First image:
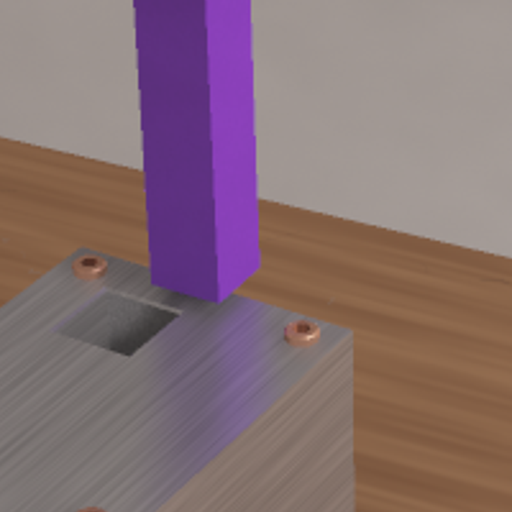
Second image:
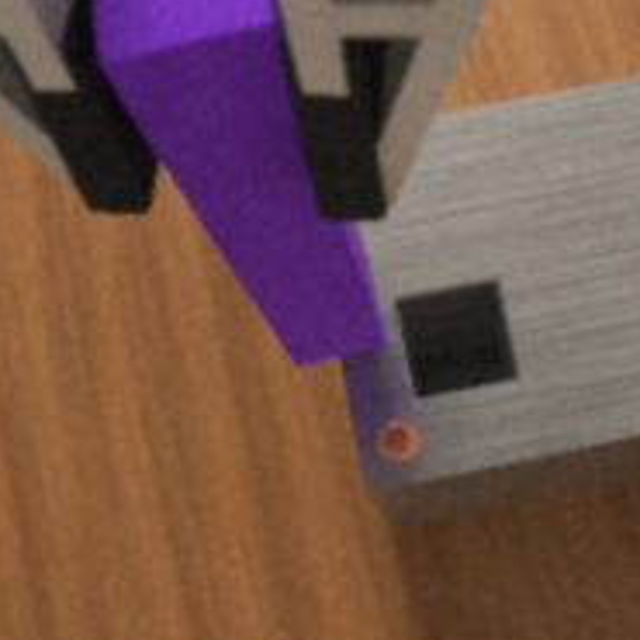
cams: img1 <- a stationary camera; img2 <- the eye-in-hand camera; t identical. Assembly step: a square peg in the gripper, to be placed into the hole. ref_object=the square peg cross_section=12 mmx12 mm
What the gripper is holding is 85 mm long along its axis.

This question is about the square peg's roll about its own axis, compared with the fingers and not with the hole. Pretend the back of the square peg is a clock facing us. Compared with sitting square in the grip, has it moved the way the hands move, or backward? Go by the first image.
It has moved backward, 16°.
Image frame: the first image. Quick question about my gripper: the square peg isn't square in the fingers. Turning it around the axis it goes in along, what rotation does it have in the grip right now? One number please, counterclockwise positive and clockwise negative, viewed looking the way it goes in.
16°
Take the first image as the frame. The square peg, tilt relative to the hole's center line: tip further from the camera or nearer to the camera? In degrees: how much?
0°
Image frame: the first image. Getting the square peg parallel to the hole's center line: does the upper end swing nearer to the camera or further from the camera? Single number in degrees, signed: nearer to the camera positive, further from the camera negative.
0
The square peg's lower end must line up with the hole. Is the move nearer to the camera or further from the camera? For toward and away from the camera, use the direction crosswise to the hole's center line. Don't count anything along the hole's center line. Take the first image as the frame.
nearer
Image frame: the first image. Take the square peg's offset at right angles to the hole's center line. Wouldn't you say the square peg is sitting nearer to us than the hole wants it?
No
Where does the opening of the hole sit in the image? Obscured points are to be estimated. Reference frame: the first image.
(117,320)
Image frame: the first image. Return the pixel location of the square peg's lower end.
(205,275)
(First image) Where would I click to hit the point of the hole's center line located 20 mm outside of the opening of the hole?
(108,204)
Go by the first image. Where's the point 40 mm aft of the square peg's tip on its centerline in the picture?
(194,36)
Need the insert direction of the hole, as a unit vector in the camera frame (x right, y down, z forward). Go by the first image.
[0.00, 0.83, 0.56]
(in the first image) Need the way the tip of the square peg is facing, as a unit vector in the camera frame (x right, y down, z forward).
[0.00, 0.83, 0.56]
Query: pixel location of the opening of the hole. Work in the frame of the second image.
(455,338)
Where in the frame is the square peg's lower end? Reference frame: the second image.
(332,312)
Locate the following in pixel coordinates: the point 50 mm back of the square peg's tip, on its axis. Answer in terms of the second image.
(262,163)
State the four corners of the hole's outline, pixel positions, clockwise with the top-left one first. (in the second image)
(394,300), (496,279), (518,377), (414,399)
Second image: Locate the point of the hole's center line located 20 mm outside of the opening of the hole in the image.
(449,293)
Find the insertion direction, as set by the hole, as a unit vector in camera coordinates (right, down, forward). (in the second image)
[-0.01, 0.38, 0.93]
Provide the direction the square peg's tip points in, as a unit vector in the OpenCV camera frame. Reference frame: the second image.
[0.00, 0.37, 0.93]
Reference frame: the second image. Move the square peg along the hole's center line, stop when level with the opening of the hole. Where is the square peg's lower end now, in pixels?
(334,316)
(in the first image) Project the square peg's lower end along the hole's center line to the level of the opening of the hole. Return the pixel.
(206,286)
